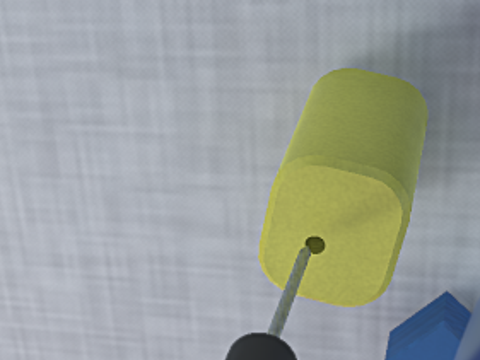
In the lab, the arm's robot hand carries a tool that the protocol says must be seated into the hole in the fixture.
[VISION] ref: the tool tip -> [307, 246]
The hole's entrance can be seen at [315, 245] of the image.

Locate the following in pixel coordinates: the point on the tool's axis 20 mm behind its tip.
[287, 298]
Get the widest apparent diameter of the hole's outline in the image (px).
21
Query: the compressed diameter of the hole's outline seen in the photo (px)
18
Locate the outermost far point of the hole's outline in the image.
[312, 253]
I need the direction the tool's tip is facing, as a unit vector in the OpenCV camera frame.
[0.28, -0.45, 0.85]
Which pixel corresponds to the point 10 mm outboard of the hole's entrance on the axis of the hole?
[305, 275]
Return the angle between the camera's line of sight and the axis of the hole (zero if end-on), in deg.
31
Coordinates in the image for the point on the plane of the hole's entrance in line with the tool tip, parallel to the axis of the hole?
[309, 239]
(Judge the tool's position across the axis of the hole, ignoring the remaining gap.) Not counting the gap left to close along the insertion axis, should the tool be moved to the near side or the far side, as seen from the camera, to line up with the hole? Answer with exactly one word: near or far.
far
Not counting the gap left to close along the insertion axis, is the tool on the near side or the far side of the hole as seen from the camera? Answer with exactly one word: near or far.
near
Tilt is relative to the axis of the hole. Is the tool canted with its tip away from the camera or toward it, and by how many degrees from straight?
Tip away from the camera, 6°
